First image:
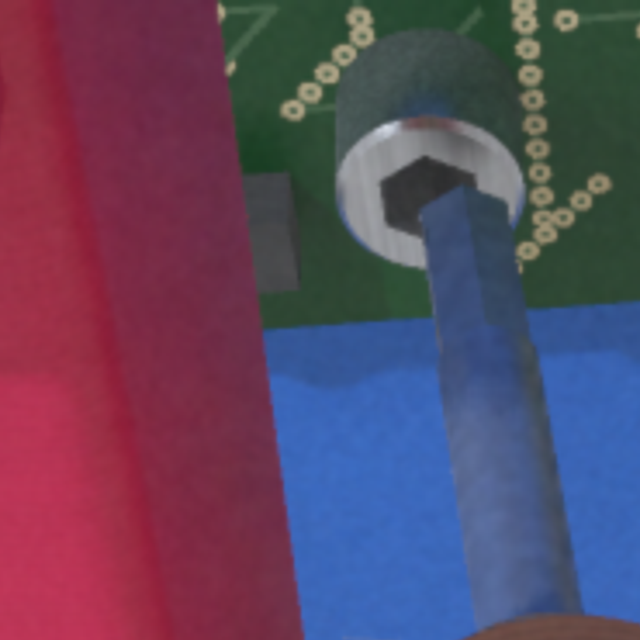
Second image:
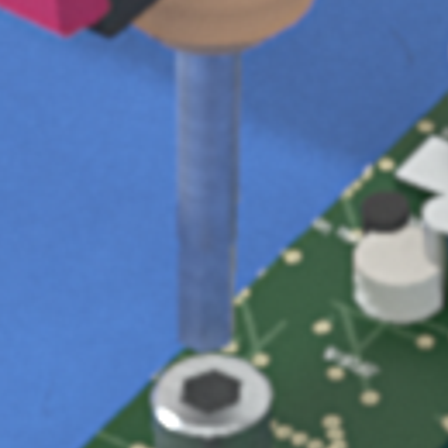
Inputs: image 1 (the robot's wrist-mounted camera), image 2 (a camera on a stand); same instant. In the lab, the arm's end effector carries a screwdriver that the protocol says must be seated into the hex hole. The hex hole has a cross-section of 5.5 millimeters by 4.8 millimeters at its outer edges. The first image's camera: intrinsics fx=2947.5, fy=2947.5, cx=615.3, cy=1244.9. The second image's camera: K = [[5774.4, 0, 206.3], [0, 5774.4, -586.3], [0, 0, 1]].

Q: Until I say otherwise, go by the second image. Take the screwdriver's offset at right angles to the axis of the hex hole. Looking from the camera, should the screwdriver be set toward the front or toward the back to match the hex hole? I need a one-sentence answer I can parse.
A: It should be set toward the front.

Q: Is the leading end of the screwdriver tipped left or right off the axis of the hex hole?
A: Left

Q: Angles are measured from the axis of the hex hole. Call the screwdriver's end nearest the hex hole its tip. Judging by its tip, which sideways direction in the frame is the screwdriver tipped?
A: Left

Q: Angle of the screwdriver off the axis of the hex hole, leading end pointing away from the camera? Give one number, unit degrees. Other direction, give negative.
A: -4

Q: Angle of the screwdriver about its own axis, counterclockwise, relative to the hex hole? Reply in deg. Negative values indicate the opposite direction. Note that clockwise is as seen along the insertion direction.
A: -3
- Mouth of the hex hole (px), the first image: x=430, y=200
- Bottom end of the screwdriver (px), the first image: x=464, y=220
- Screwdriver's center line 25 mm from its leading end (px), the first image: x=527, y=604
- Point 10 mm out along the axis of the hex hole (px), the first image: x=433, y=343
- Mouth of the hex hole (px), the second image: x=211, y=391
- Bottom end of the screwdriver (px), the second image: x=205, y=337
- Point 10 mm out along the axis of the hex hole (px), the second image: x=206, y=294
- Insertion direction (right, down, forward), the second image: [0.04, 0.85, 0.53]
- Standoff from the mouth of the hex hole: 3.5 mm
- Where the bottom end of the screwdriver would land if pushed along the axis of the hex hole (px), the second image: x=207, y=371
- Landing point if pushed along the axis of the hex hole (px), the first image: x=462, y=171

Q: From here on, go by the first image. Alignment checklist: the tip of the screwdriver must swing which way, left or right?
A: right
